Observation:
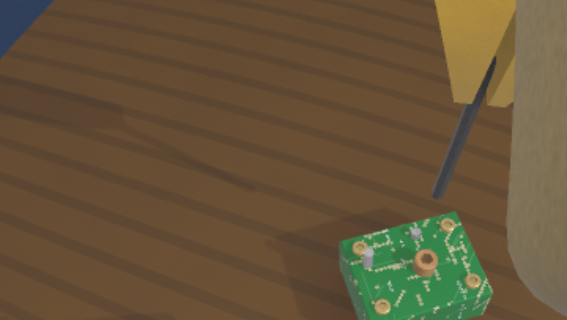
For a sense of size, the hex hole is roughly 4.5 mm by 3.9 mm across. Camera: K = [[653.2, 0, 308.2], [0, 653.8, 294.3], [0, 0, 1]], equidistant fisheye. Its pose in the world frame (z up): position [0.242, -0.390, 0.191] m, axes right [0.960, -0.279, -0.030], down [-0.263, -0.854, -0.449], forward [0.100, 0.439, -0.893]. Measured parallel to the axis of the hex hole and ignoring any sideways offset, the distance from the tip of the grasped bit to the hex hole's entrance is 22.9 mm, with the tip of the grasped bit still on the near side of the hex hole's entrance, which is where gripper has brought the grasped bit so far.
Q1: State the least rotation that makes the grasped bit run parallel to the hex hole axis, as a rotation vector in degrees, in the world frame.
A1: [-2, -5, 0]

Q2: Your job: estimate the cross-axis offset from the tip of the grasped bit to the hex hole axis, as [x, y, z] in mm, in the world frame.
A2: [-3.6, -8.5, 0.0]

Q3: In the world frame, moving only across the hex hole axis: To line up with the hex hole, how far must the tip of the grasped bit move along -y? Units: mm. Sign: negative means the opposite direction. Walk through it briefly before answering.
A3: Move right ≈ 1.6 mm, along [0.84, -0.55, 0.00]
Move to the far side ≈ -9.1 mm, along [0.55, 0.84, 0.00]
y: 1.6 × -0.55 + -9.1 × 0.84 = -8.5 mm
Answer: 8.5

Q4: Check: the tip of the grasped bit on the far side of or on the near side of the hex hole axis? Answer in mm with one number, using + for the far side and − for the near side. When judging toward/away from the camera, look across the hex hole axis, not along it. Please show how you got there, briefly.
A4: Leading end at [436, 195], hex hole at [426, 258]
Gap along the axis ≈ 22.9 mm
Pushed straight in, it lands at [427, 234]
Its miss has a component of 23.3 px to the far side
Scale that way ≈ 2.57 px/mm
Offset = 23.3 / 2.57 = 9.1 mm
Answer: 9.1

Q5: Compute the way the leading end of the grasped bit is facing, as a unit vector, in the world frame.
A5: [-0.09, 0.04, -1.00]

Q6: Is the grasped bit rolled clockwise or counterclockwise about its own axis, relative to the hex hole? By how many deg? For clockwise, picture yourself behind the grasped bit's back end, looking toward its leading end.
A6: Hard to tell from this view: somewhere between 44° clockwise and 7° clockwise. I'd look again from closer, or from another side.

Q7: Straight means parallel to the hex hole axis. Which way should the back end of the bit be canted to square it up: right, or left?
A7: It should be canted left.

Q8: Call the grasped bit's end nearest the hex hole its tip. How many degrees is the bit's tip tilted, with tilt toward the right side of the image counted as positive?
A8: -5°
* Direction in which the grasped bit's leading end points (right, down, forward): [-0.07, 0.44, 0.90]
